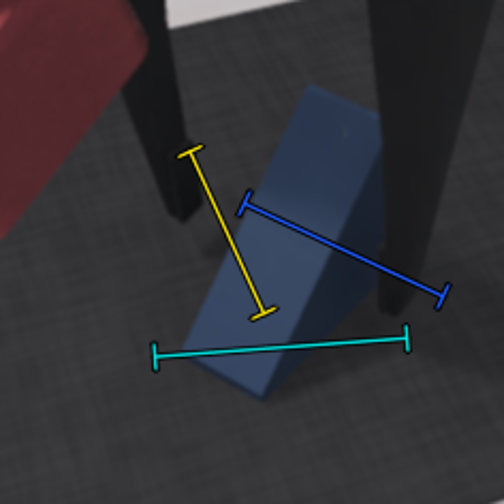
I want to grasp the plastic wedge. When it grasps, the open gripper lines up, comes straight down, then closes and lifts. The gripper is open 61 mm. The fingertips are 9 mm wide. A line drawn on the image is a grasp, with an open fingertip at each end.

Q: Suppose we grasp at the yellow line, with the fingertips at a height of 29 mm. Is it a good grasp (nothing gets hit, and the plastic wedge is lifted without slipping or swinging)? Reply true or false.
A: false
